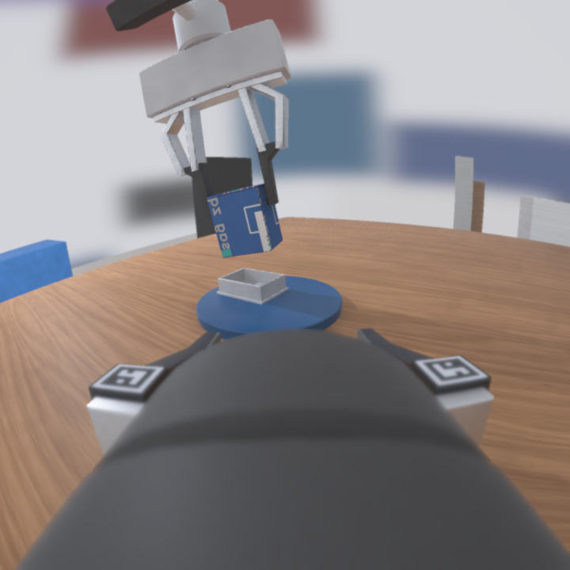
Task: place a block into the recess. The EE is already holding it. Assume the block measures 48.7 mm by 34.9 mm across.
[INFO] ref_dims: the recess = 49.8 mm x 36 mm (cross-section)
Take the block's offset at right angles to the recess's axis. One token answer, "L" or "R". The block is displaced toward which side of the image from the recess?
R

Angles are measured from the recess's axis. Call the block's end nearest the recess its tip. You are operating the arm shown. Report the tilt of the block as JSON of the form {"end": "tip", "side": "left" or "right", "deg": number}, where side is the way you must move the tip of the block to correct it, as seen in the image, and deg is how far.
{"end": "tip", "side": "left", "deg": 10}
